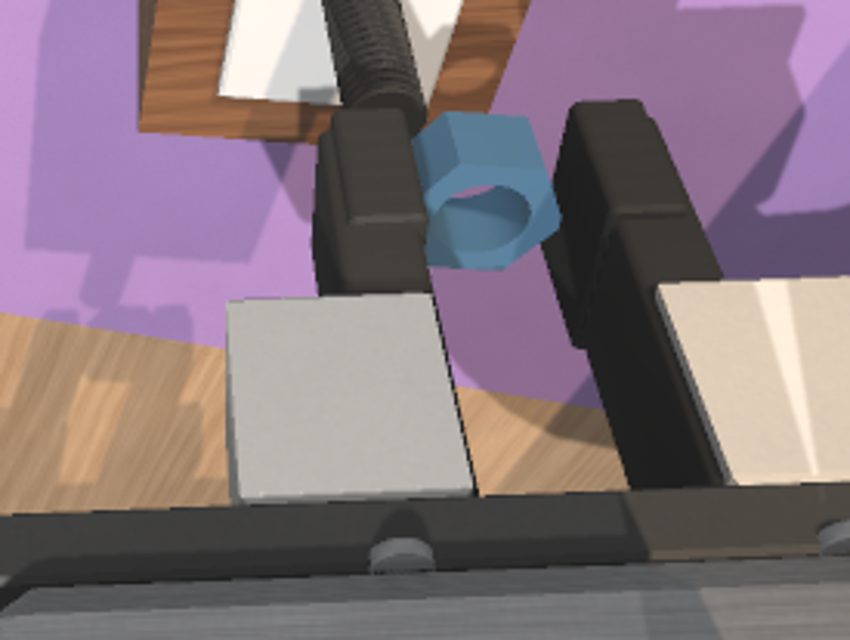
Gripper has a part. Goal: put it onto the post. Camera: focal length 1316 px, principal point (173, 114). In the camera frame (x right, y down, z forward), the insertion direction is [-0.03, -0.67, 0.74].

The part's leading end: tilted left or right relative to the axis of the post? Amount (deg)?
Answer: 0°

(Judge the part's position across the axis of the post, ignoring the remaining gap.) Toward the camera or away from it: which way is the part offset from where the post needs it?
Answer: Away

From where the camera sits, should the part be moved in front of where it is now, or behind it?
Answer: in front

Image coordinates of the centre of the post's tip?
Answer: (386, 120)

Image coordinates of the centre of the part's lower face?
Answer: (466, 164)

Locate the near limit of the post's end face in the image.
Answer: (378, 91)

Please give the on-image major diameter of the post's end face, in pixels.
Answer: 83 px

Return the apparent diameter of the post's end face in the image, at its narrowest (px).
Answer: 59 px

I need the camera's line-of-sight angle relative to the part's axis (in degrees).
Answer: 46°

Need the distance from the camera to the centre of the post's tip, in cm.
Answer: 15.6 cm

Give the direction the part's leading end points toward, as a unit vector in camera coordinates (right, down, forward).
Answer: [-0.03, -0.67, 0.74]

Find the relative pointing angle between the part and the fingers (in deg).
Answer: 1°

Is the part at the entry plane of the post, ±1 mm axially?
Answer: No

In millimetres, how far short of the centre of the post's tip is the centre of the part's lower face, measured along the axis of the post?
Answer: 7.4 mm

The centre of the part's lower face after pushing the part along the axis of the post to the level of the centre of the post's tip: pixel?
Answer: (453, 120)

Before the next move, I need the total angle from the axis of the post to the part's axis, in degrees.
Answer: 0°
